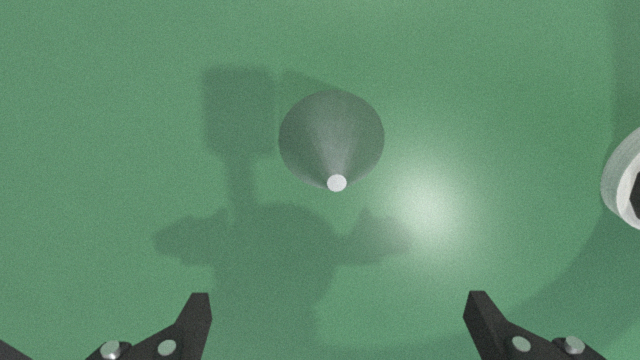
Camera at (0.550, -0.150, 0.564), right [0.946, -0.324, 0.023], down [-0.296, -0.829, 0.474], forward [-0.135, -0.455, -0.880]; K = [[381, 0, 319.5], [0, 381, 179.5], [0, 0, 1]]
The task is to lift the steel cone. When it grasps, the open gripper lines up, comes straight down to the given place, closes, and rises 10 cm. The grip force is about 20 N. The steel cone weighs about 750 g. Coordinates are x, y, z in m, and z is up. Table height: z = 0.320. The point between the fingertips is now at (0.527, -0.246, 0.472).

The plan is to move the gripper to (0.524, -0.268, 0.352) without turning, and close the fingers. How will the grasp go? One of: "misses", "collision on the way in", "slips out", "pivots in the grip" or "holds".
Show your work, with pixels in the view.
Open fingertips: (265, 186) and (400, 187)
Their height above the table: 0.032 m
Way in: clear.
The fingers overlap it by 0.016 m from their tips.
They meet a corner or a slope.
That's too steep for friction to hold.
Answer: slips out

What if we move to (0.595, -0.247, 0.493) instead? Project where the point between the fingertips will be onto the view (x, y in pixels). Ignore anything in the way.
(590, 305)
